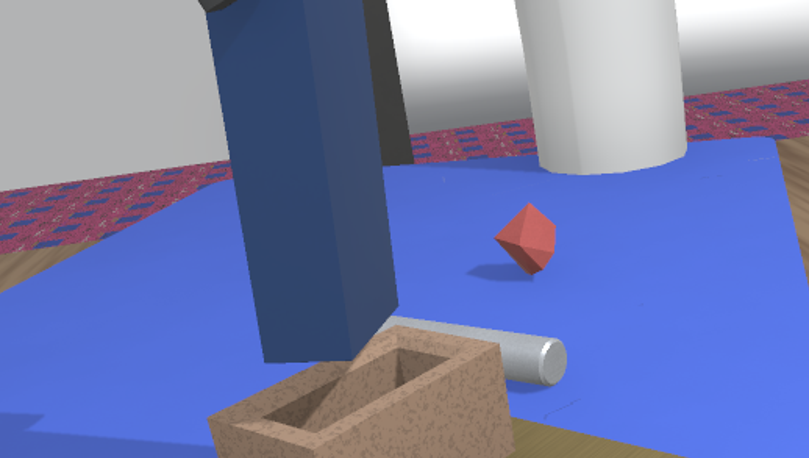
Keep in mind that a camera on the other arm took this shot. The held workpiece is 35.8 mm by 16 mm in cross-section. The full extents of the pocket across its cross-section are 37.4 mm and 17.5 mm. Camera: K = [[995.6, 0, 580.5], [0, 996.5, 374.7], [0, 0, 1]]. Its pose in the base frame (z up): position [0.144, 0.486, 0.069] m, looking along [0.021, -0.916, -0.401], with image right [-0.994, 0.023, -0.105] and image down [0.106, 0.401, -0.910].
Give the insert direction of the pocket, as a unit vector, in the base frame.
[0.00, 0.00, -1.00]
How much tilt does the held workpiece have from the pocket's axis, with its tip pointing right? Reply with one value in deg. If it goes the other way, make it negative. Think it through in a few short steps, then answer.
Tip at (337, 332)
50 mm back along its center line: (299, 62)
If it were straight, that would be at (278, 65)
The difference has a component of 20.5 px right
At about 5.85 px/mm, that's 20.5 / 5.85 = 3.5 mm
Its back end leans asin(3.5 / 50) = 4° that way, so its tip points left
=> -4
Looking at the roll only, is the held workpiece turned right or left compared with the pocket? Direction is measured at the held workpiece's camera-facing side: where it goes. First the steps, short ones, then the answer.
Across its tip, its midline runs from (297, 334) to (377, 331)
Matched to the pocket, that would run from (310, 327) to (365, 338)
So it's rolled about 33° right
=> Right
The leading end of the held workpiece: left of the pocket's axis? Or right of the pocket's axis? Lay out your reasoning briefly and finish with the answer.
Tip at (337, 332), pocket at (360, 378)
Gap along the axis ≈ 10.3 mm
Pushed straight in, it lands at (347, 380)
Its miss has a component of 12.4 px left
Scale that way ≈ 5.17 px/mm
Offset = 12.4 / 5.17 = 2.4 mm
=> Left
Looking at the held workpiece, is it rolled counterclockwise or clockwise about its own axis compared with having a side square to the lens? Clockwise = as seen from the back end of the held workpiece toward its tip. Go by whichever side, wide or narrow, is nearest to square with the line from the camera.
Clockwise
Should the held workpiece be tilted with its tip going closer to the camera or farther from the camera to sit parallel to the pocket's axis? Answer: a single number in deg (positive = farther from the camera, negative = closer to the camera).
+3
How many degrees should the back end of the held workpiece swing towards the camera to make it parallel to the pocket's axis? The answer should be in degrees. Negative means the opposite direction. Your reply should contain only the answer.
+3
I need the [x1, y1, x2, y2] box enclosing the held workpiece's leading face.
[264, 306, 398, 363]
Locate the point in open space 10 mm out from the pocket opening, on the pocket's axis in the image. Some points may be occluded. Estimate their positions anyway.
(350, 331)
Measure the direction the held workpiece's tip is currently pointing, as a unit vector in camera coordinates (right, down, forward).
[0.05, 0.94, 0.33]
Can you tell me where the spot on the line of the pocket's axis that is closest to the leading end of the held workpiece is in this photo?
(349, 330)
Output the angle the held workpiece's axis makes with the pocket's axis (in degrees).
5
